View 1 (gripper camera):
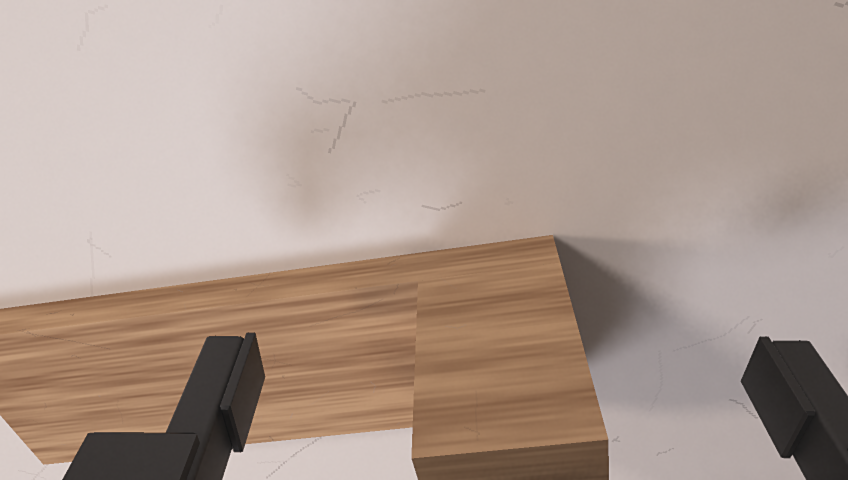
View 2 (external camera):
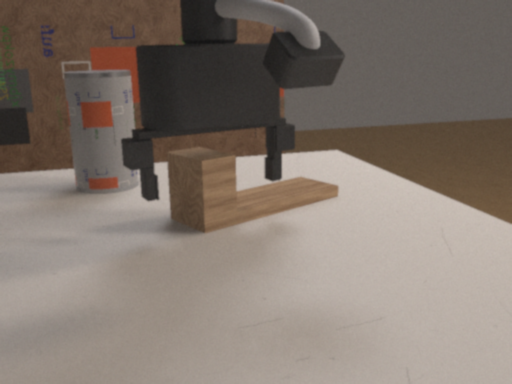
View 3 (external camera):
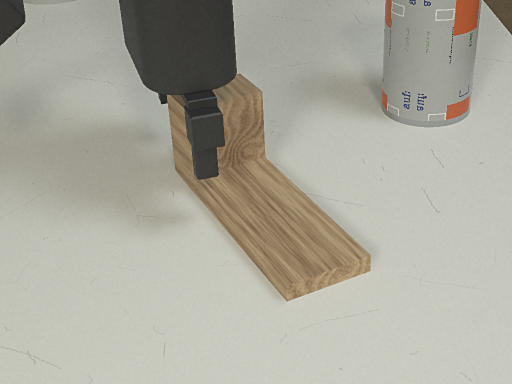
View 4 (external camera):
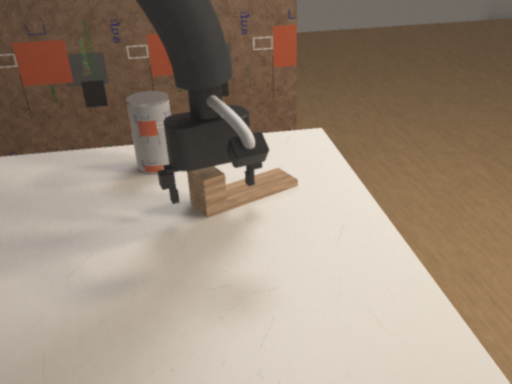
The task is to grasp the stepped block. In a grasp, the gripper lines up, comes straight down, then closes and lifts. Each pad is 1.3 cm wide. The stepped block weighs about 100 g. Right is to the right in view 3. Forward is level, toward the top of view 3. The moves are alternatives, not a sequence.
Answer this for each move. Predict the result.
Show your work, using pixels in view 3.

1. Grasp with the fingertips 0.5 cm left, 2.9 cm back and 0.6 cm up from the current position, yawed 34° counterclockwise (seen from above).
Open fingertips: (117, 127) and (236, 172)
Their height above the table: 3.9 cm
Way in: clear.
Between the pads: nothing. They close 0.7 cm to the side of it.
Answer: The fingers miss it, and close on air.

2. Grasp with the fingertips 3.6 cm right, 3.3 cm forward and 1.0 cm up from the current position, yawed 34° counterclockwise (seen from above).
Open fingertips: (187, 78) and (302, 114)
Their height above the table: 4.4 cm
Way in: clear.
The fingers overlap it by 1.5 cm from their tips.
They meet a corner or a slope.
That's too steep for friction to hold.
Answer: It slips out as the fingers close.

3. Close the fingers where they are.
Open fingertips: (170, 103) and (204, 171)
Their height above the table: 3.3 cm
Way in: clear.
The fingers overlap it by 2.6 cm from their tips.
Width at the pads: 3.4 cm
Once gripped, the pads press on it about 5° from head-on.
Weight: about 100 g
Center of mass: (240, 167), 4.1 cm horizontally from the middle of where it's gripped
The pads can hold that.
Answer: It's held firmly, and lifts cleanly.

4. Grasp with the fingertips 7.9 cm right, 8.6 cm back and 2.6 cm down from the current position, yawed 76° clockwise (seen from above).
Open fingertips: (241, 269) and (386, 211)
Their height above the table: 0.8 cm
Way in: clear.
The fingers overlap it by 0.3 cm from their tips.
Width at the pads: 5.2 cm
Once gripped, the pads press on it head-on.
Weight: about 100 g
Center of mass: (240, 167), 7.9 cm horizontally from the middle of where it's gripped
The pads can hold that.
Answer: It's held firmly, and lifts cleanly.

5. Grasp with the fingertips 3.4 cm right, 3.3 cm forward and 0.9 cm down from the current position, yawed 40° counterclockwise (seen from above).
Open fingertips: (182, 106) and (303, 138)
Their height above the table: 2.4 cm
Way in: clear.
The fingers overlap it by 3.5 cm from their tips.
They meet a corner or a slope.
That's too steep for friction to hold.
Answer: It slips out as the fingers close.

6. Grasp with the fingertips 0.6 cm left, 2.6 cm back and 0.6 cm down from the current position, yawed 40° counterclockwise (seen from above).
Open fingertips: (113, 144) and (240, 183)
Their height above the table: 2.8 cm
Way in: clear.
Between the pads: nothing. They close 0.6 cm to the side of it.
Answer: The fingers miss it, and close on air.
